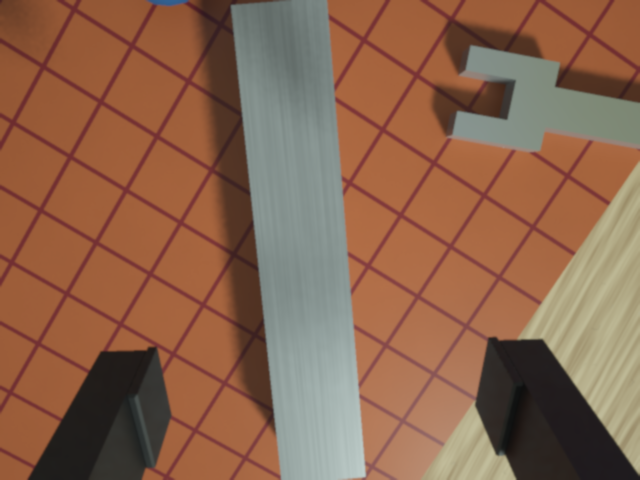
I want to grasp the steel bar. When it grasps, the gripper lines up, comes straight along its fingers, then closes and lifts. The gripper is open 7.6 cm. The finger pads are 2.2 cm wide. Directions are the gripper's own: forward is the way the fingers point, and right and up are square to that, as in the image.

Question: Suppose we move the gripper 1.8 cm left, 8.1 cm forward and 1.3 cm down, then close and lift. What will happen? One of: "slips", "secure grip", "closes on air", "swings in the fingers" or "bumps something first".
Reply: secure grip

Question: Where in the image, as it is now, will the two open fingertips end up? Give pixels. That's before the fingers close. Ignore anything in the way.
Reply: [177, 261] and [364, 257]

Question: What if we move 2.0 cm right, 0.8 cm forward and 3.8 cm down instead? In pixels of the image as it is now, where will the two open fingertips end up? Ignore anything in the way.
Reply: [262, 456] and [518, 447]

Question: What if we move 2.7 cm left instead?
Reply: [48, 384] and [367, 375]
